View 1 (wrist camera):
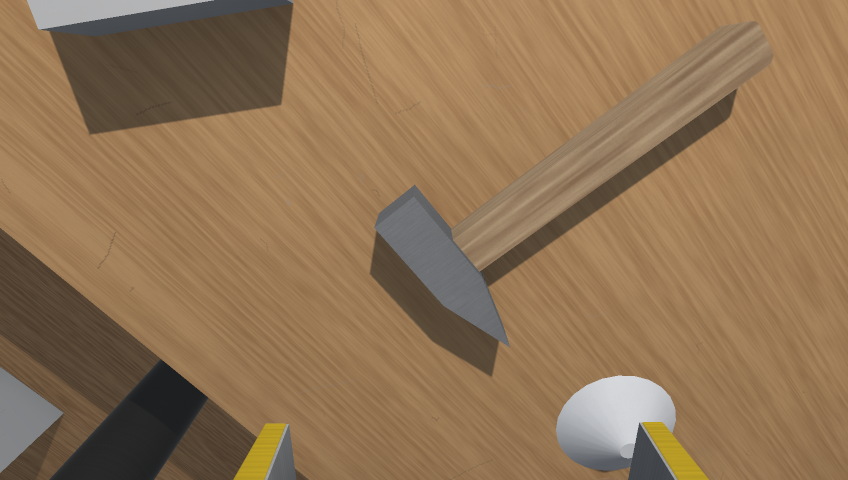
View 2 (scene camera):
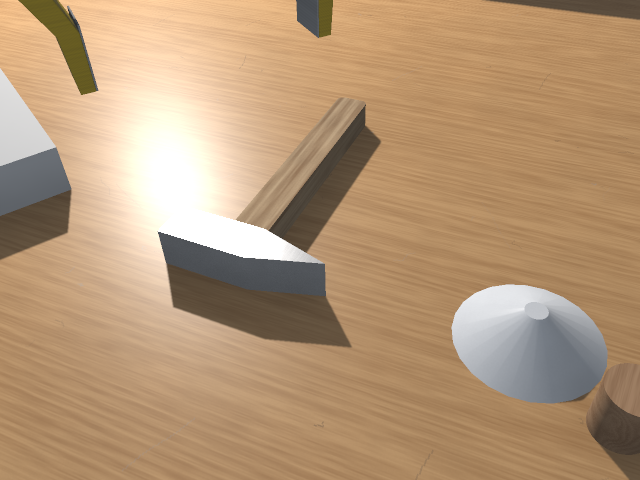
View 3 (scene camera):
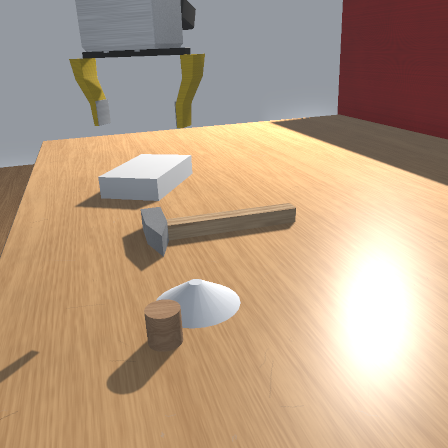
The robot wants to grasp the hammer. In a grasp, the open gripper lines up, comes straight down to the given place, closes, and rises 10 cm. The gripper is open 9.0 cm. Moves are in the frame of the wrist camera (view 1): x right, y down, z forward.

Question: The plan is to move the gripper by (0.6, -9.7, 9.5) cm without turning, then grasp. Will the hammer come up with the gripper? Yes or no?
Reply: No

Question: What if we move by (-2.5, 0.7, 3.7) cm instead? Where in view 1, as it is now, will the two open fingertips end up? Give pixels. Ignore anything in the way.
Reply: (250, 423) and (511, 422)

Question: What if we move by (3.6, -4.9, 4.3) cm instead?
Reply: (428, 261) and (679, 260)

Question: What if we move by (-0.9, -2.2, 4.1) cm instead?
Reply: (299, 336) and (554, 336)

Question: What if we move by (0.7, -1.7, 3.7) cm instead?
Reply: (345, 354) and (604, 353)
